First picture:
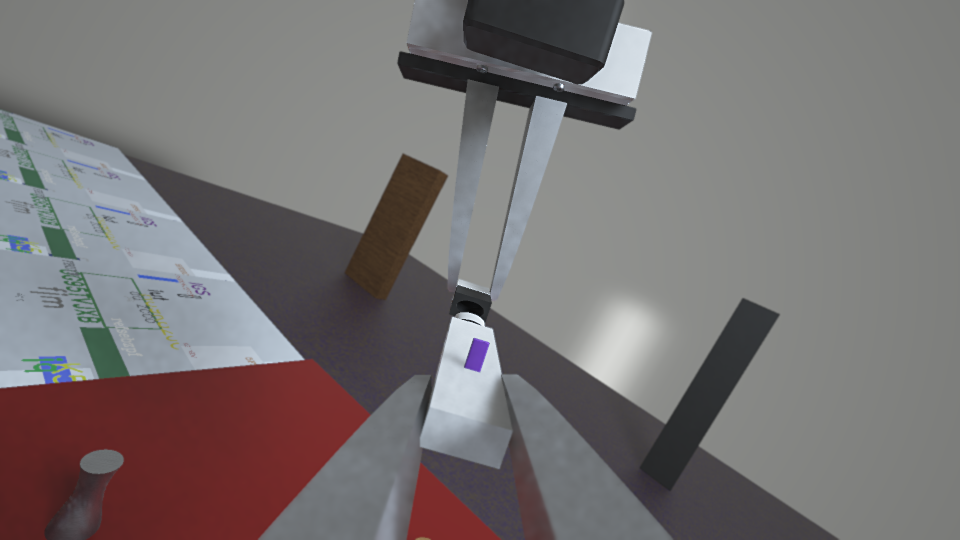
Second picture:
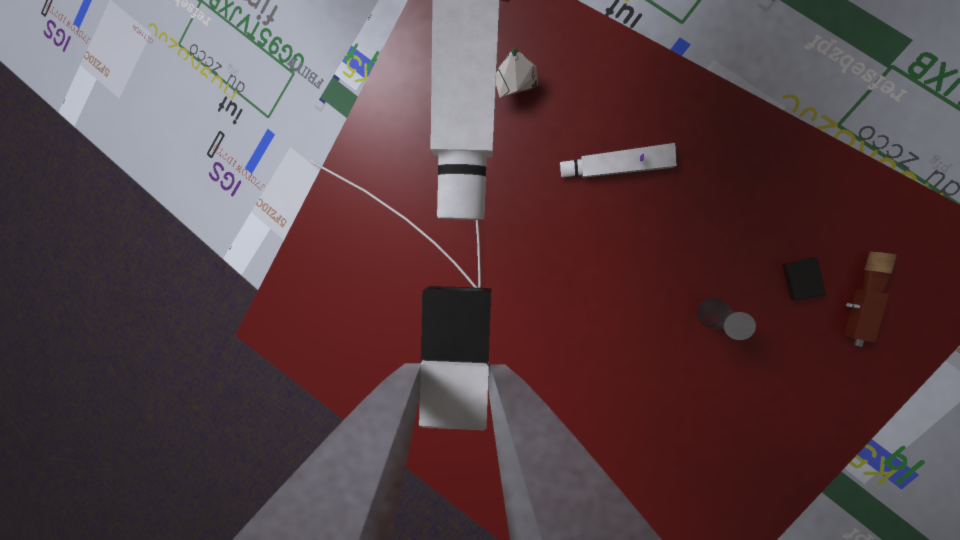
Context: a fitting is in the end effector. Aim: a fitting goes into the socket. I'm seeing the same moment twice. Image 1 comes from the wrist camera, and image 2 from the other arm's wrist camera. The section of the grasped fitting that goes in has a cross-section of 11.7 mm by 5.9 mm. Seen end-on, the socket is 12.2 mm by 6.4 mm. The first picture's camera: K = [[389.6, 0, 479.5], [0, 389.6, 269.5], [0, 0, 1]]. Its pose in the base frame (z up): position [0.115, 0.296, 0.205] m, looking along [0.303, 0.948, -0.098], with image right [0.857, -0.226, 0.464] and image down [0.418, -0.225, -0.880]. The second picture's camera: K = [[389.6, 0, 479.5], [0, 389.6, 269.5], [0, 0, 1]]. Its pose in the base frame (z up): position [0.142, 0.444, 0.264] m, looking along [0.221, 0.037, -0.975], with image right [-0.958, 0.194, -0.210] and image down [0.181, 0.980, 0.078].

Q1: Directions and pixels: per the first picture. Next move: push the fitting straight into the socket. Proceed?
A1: Yes. It's lined up and straight, so push it straight in.

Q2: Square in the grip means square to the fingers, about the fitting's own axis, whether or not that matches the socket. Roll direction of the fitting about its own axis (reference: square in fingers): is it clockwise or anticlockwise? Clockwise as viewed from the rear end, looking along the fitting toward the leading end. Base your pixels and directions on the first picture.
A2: clockwise
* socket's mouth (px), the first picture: [470, 308]
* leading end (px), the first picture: [469, 320]
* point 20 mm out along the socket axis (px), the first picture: [469, 321]
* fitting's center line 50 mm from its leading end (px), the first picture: [467, 373]
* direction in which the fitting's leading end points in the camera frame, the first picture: [-0.01, -0.15, 0.99]
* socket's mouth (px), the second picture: [458, 289]
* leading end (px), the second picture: [460, 218]
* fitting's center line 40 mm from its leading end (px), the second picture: [465, 50]
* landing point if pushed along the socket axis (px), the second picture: [458, 289]
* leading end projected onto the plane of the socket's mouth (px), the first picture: [470, 309]

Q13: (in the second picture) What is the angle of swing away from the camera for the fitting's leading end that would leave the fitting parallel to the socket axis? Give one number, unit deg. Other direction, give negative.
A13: 0.0
